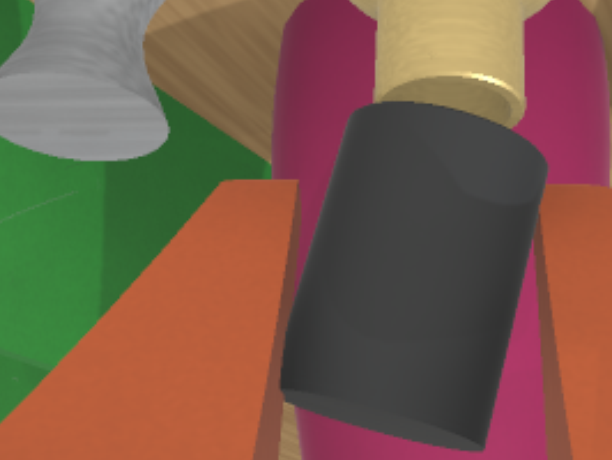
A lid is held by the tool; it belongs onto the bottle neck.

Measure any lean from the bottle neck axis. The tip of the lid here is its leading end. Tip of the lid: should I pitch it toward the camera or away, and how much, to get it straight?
Away, 6°

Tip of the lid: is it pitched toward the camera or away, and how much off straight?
Toward, 6°

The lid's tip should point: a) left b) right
a
